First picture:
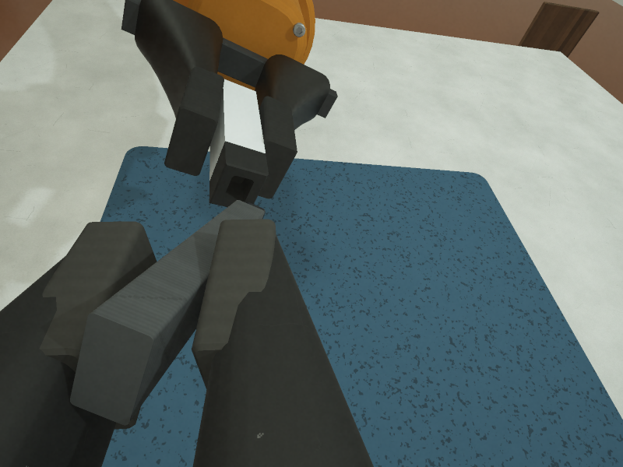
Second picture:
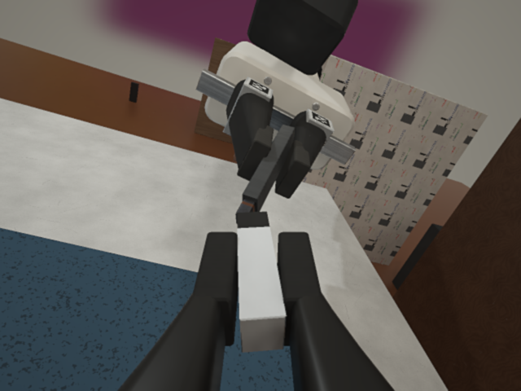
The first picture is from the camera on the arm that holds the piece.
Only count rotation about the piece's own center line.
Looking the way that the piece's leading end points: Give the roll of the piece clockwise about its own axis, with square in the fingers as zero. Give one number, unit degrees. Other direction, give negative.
22.5
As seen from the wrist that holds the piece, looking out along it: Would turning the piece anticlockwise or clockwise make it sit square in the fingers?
Anticlockwise
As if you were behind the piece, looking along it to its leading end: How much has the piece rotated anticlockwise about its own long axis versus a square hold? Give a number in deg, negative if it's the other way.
-22.5
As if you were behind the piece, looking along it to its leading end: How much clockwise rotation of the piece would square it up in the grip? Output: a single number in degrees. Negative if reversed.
-22.5
